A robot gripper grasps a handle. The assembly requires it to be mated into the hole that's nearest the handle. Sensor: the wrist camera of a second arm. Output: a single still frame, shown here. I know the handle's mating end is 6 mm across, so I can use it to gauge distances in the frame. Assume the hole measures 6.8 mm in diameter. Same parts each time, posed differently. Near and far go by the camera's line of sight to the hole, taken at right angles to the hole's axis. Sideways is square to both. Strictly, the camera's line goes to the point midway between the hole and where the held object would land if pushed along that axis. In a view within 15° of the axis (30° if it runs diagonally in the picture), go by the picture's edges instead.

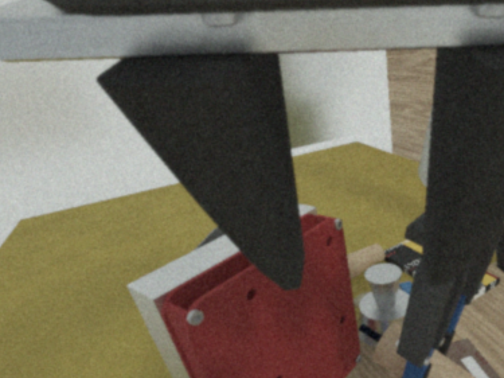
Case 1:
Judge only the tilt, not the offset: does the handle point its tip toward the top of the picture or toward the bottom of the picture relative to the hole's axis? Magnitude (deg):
10 degrees up
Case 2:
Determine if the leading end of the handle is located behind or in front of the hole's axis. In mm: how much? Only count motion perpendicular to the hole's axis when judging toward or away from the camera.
2.0 mm in front
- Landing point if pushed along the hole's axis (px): (342,319)

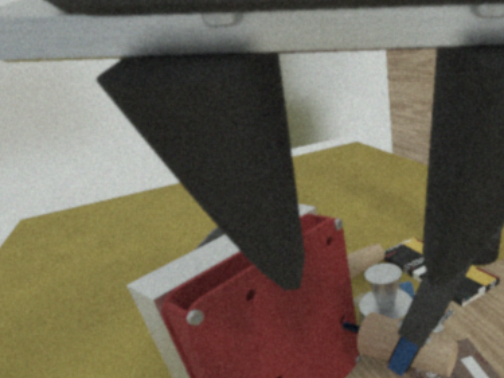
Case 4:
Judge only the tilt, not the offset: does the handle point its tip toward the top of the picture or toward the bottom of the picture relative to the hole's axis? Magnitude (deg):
4 degrees down
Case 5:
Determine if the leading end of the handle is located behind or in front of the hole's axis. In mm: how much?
2.2 mm behind
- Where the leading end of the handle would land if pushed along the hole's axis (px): (343,324)

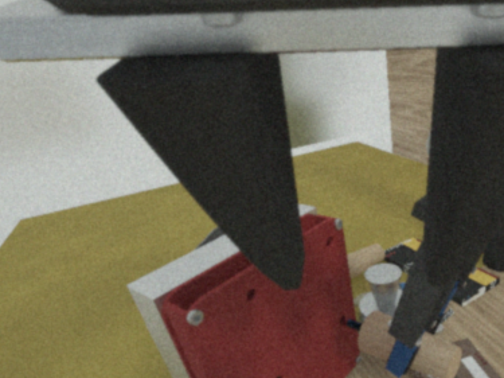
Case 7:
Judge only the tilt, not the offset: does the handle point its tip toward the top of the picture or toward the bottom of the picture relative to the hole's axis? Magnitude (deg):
0 degrees
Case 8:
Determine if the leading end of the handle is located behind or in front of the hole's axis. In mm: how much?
0.0 mm
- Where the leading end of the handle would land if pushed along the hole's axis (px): (343,320)

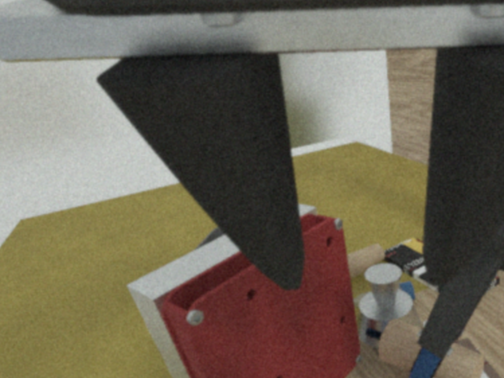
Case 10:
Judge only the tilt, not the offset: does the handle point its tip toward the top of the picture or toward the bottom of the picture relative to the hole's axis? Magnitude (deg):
1 degree down
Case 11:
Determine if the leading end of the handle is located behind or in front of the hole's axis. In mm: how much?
7.1 mm behind
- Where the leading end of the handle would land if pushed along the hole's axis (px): (347,323)

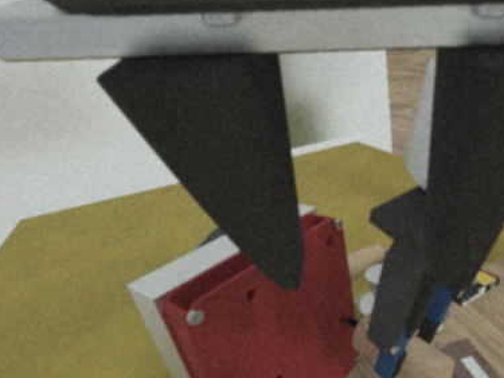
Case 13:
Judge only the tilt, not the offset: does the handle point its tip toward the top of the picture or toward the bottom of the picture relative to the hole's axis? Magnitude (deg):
7 degrees up
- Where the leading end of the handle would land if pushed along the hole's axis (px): (343,318)

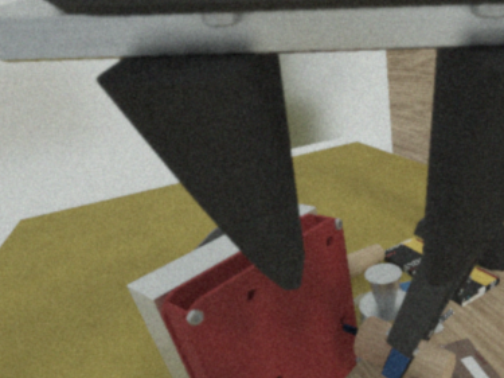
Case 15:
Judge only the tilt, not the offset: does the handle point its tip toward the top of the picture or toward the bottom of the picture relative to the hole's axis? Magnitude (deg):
0 degrees
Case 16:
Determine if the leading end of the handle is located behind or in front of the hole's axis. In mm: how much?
2.6 mm behind
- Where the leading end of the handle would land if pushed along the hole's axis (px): (343,326)

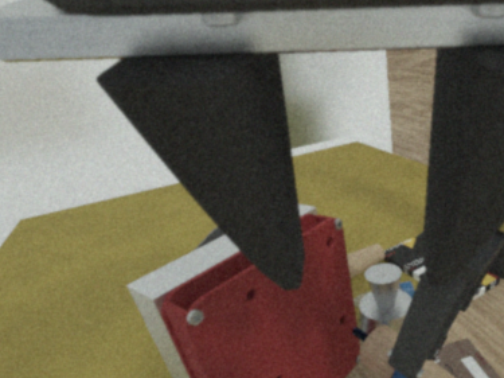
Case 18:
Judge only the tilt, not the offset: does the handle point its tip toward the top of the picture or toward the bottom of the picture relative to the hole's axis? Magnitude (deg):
11 degrees up
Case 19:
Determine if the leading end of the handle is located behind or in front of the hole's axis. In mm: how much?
2.4 mm in front
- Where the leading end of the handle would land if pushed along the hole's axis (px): (339,324)

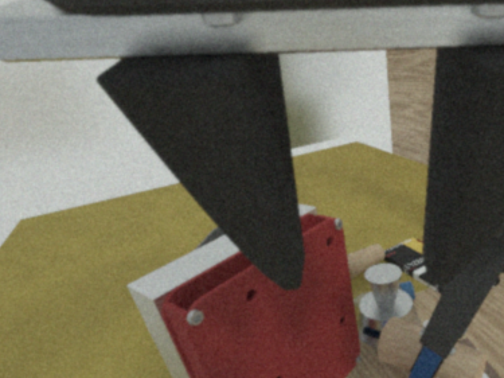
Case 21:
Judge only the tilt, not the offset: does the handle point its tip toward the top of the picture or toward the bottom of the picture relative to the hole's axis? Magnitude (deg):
2 degrees down
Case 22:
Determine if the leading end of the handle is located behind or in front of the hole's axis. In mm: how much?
1.6 mm in front
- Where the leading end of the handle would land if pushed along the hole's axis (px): (341,320)
